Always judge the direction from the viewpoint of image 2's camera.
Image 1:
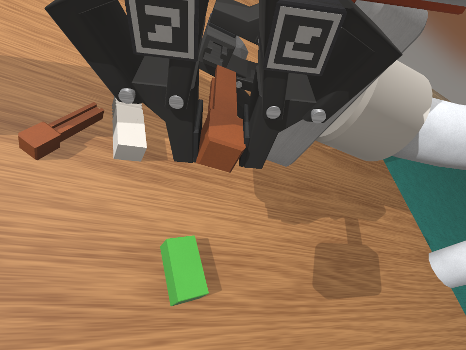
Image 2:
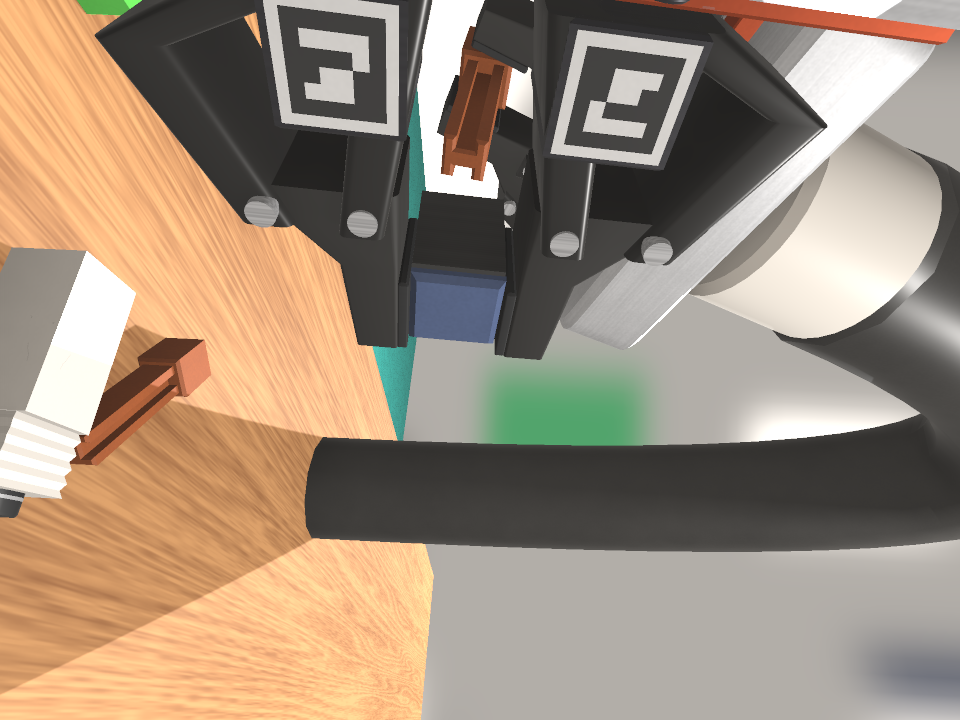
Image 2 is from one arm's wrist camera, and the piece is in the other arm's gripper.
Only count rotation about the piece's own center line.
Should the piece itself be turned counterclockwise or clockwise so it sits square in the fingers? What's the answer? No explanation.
clockwise
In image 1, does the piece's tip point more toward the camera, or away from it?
away
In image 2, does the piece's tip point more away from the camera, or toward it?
toward
